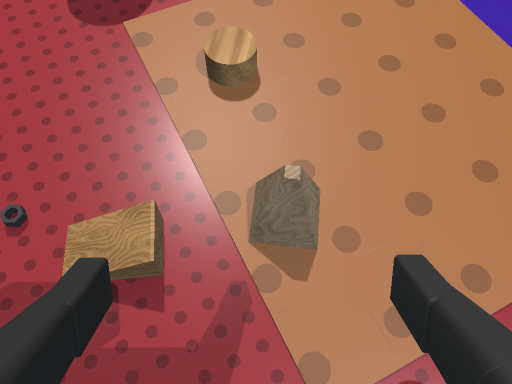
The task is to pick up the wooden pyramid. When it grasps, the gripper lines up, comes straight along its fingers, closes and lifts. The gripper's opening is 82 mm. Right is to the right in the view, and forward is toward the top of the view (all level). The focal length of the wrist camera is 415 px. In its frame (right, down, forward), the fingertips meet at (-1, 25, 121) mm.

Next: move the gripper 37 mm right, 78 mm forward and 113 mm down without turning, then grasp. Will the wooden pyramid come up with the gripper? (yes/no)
yes

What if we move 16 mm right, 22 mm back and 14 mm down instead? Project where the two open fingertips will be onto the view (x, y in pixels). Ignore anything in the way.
(167, 365) and (443, 362)
